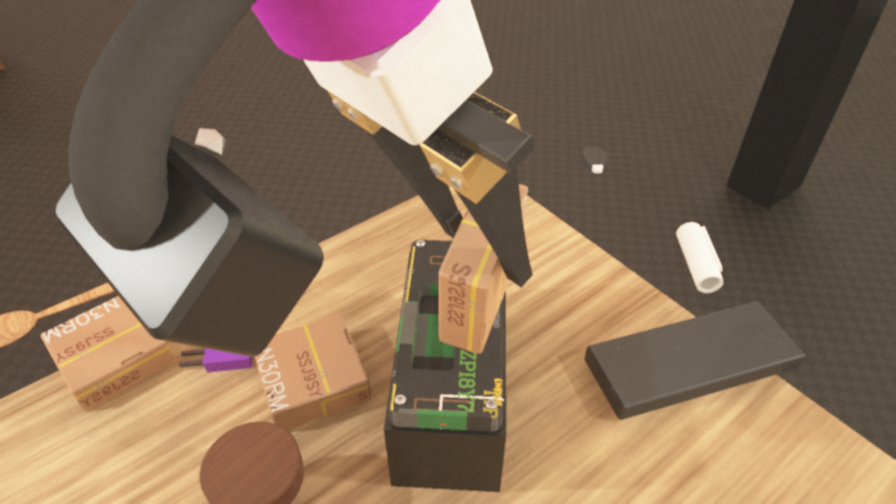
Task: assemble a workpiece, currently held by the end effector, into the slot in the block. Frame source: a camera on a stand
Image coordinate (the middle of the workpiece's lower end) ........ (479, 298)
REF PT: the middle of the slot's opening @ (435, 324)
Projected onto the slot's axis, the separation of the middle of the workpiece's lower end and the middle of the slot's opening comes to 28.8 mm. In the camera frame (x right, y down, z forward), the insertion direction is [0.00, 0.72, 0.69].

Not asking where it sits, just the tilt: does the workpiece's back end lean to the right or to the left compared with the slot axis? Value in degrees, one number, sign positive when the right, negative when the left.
1
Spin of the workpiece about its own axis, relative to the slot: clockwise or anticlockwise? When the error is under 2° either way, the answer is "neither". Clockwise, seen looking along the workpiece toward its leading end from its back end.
Clockwise
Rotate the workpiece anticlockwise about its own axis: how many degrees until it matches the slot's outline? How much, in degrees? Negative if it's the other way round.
17
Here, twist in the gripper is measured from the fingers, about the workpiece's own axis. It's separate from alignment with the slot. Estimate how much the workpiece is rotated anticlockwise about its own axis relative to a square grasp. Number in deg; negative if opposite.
26
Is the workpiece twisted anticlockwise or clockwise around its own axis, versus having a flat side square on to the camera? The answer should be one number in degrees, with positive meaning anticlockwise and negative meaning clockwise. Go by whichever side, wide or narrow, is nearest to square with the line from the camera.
-15
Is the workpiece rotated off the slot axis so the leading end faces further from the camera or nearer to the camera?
Further
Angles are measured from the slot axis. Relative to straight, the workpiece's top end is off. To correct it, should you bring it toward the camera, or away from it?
away
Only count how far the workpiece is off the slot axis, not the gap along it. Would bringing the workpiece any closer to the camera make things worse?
Yes
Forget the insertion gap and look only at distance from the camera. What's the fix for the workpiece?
Move it away from the camera.
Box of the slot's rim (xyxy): [409, 283, 458, 370]
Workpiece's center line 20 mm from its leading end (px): (481, 274)
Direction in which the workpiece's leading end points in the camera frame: [-0.01, 0.59, 0.81]
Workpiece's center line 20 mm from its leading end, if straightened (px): (480, 268)
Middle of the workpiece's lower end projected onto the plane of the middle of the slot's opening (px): (477, 338)
